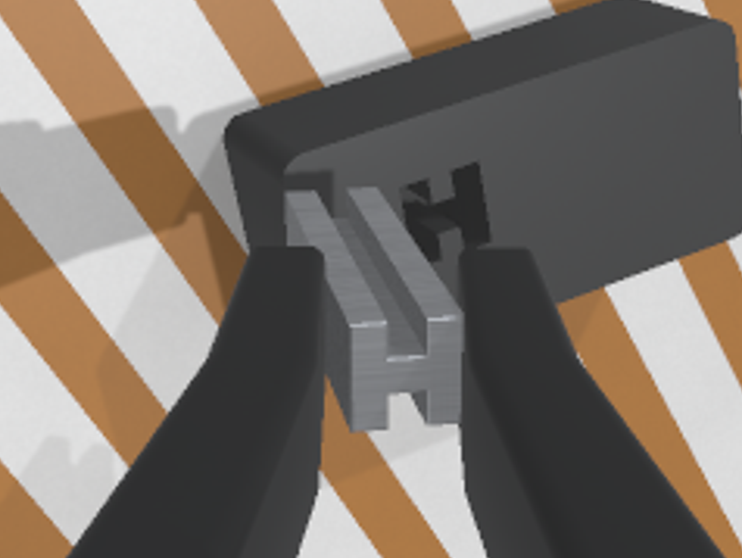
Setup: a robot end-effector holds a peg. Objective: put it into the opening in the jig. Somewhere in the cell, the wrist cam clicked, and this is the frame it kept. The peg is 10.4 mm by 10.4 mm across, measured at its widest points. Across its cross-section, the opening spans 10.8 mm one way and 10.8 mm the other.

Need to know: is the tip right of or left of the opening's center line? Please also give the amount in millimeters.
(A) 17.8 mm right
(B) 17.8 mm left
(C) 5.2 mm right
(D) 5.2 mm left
B
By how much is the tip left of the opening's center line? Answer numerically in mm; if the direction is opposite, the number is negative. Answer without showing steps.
17.8
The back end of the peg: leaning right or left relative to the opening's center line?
left
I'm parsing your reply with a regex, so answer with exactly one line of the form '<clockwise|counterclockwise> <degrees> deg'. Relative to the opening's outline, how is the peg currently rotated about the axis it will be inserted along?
clockwise 11 deg
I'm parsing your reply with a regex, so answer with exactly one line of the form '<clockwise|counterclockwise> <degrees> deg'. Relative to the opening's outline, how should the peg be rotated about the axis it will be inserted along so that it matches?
counterclockwise 11 deg
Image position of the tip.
(331, 233)
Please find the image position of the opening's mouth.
(446, 215)
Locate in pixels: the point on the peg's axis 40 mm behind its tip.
(403, 366)
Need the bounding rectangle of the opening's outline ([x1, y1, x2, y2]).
[400, 162, 490, 268]
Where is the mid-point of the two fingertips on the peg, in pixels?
(390, 319)
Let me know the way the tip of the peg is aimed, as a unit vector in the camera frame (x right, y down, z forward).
[-0.18, -0.33, 0.93]
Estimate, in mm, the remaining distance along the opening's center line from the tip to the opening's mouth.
6.6 mm
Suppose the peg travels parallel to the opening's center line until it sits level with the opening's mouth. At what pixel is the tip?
(309, 216)
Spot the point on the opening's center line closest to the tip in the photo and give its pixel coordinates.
(471, 230)
